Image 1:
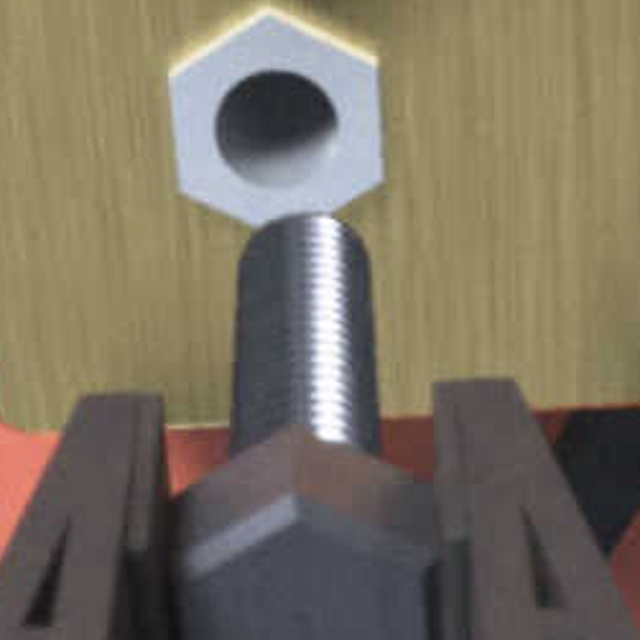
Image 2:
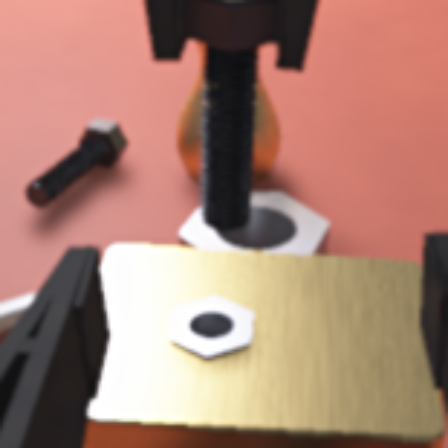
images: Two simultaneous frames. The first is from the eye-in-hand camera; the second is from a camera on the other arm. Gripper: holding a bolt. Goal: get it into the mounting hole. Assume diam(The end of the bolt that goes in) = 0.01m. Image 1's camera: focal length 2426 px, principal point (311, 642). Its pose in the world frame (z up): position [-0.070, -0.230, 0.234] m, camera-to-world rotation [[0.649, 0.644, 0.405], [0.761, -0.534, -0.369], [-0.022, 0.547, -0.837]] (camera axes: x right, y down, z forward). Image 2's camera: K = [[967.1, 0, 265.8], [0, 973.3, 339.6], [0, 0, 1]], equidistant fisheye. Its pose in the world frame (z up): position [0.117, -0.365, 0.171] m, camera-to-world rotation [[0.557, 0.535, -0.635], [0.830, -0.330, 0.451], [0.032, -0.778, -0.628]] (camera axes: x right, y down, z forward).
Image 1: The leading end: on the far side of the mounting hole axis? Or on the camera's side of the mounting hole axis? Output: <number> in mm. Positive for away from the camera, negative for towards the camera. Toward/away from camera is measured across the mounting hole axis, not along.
0
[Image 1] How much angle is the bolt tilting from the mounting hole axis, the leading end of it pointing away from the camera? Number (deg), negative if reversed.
-1.1
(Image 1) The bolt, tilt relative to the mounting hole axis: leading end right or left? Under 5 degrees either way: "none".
none
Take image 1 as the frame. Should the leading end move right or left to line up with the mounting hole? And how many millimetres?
3 mm left
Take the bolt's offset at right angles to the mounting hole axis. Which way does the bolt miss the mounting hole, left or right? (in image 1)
right
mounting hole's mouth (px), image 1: (276, 130)
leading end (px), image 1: (304, 270)
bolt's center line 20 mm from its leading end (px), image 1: (304, 404)
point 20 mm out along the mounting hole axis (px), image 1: (267, 229)
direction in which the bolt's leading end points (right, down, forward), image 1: [0.00, -0.56, 0.83]
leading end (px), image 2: (225, 219)
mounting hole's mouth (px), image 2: (211, 324)
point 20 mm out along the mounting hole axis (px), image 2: (211, 243)
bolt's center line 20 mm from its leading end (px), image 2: (228, 126)
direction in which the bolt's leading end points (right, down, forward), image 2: [-0.05, 0.76, 0.64]
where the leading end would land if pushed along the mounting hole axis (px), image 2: (224, 327)
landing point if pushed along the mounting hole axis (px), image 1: (312, 136)
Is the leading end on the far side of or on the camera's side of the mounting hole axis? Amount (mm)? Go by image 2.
1 mm to the camera's side
